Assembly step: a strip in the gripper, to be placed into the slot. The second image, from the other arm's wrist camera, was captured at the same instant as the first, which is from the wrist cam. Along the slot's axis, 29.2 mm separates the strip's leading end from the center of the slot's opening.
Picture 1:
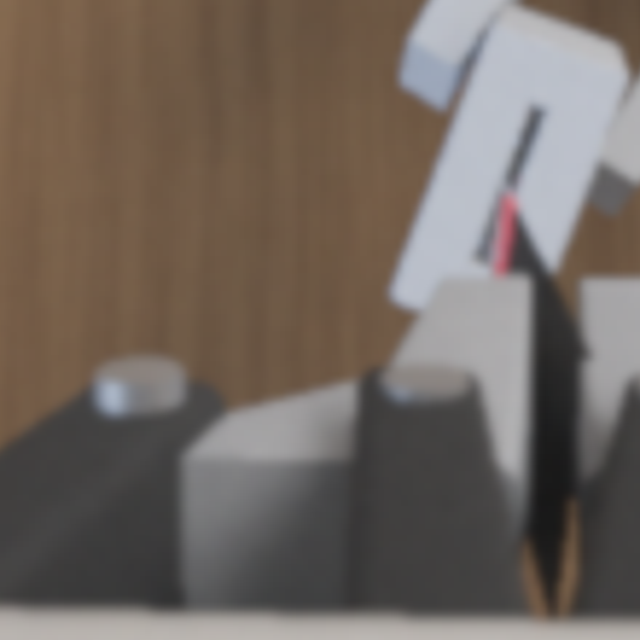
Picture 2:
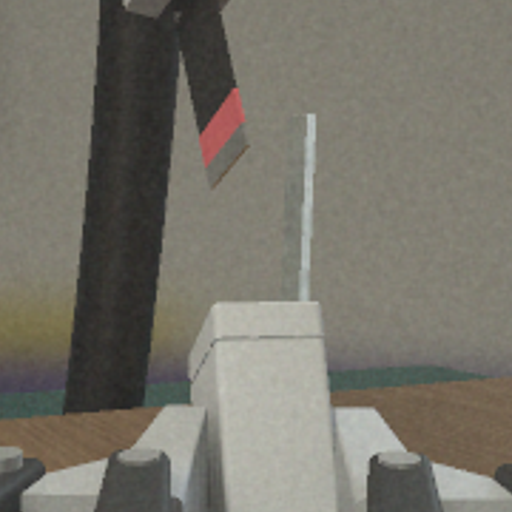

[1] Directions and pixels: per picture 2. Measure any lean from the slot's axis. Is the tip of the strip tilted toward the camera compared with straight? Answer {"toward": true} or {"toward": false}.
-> {"toward": false}

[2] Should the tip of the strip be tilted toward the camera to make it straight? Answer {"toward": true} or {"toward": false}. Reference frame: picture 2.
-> {"toward": true}

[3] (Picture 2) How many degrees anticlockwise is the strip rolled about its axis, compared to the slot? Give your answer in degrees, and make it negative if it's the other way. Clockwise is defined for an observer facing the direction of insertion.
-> 13

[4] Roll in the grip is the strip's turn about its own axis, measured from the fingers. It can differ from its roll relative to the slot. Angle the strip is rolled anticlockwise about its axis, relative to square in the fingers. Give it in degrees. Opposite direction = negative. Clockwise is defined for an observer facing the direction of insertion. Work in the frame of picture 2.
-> -7

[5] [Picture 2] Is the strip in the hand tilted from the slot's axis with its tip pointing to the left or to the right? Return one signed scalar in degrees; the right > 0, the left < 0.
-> 7

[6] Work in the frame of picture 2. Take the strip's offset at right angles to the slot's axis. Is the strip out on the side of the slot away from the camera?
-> Yes

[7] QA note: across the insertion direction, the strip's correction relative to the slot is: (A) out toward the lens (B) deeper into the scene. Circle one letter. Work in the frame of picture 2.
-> A
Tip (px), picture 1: [492, 277]
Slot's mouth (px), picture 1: [509, 187]
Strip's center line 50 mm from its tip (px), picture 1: [567, 478]
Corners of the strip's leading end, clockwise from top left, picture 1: [500, 184], [508, 185], [483, 369], [475, 368]
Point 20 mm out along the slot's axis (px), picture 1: [503, 223]
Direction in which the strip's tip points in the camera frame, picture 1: [-0.11, -0.13, 0.99]
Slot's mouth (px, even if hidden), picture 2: [248, 331]
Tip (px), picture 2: [229, 168]
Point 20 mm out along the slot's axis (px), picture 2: [238, 211]
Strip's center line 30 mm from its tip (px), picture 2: [195, 10]
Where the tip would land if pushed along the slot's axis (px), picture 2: [242, 336]
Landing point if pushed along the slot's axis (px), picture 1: [502, 217]
